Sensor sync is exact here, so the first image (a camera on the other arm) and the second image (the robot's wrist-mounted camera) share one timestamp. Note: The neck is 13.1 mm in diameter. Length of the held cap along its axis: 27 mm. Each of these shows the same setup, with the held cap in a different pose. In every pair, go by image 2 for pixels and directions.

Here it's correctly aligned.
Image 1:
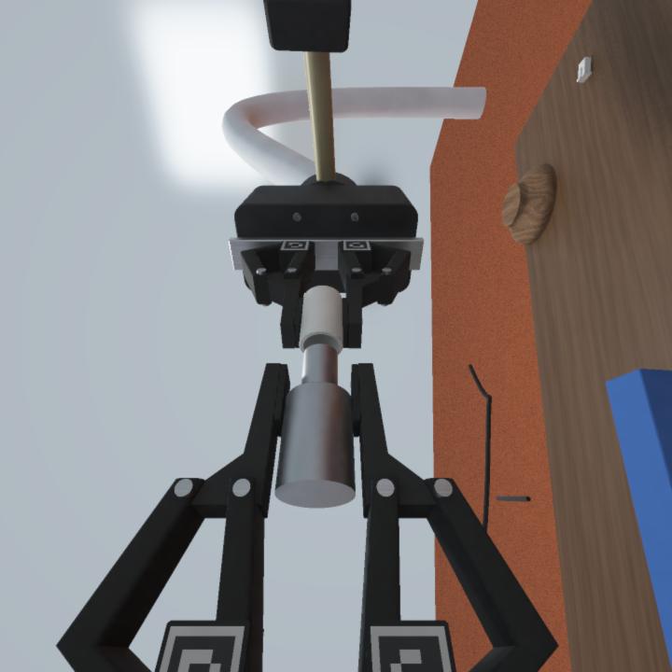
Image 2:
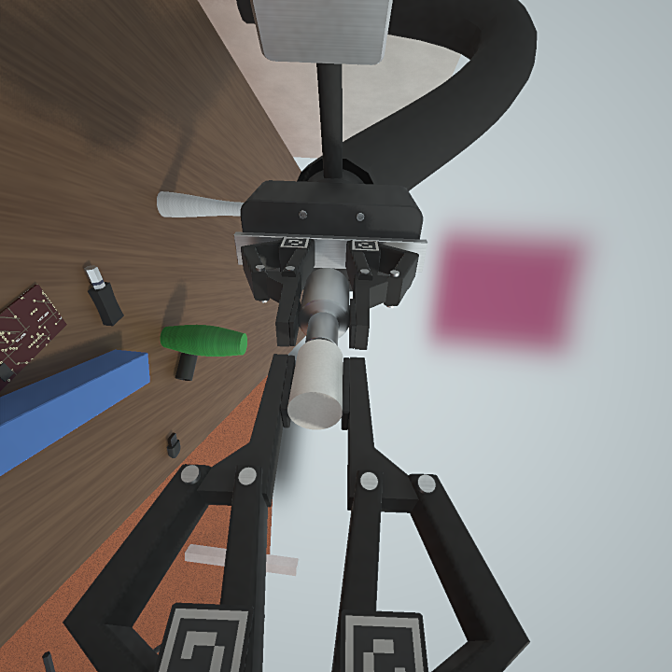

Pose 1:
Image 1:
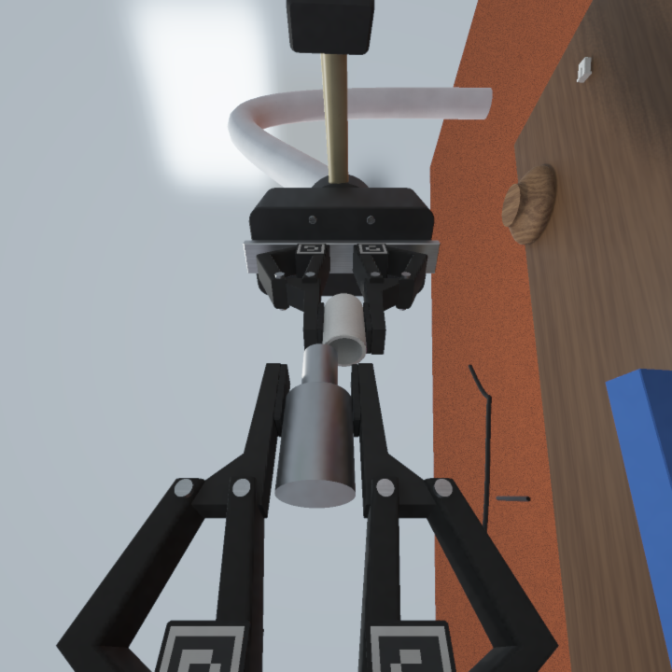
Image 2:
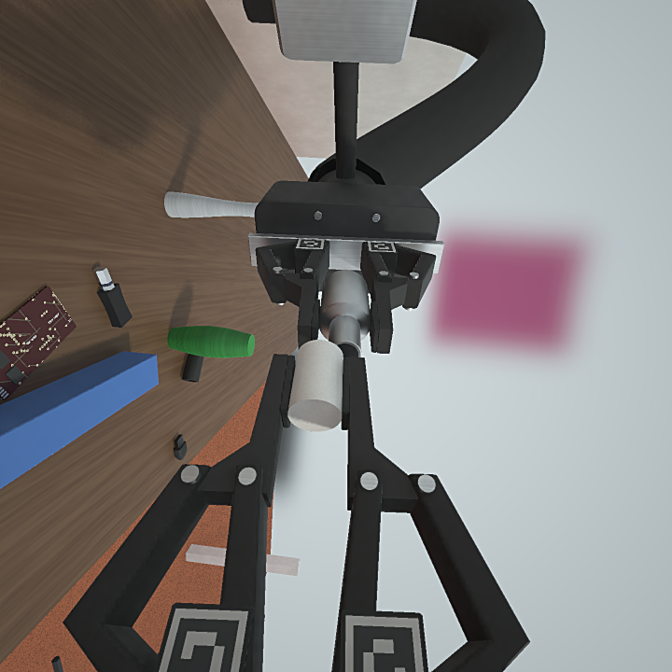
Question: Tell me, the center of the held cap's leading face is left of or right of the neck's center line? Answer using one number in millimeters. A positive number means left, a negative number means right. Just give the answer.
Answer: +9.1
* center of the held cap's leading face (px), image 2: [320, 356]
